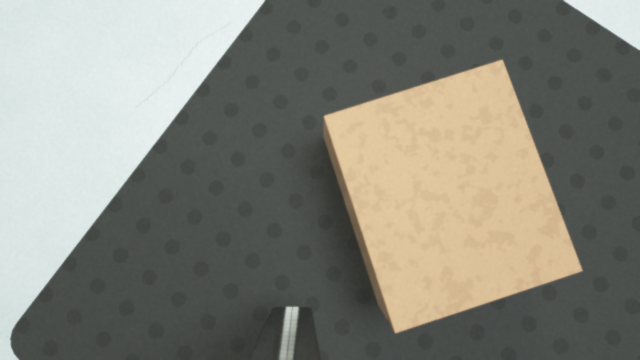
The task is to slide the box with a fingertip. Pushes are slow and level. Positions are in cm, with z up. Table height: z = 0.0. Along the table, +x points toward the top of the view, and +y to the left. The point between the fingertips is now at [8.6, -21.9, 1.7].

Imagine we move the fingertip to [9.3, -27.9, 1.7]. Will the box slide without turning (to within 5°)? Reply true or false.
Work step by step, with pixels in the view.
The push goes from [292, 310] to [464, 291].
In the view, it goes mostly right.
The center of mass is at [434, 193].
The push's line passes below the center of mass.
Pushing right, below the center of mass, turns it counterclockwise.
Answer: false
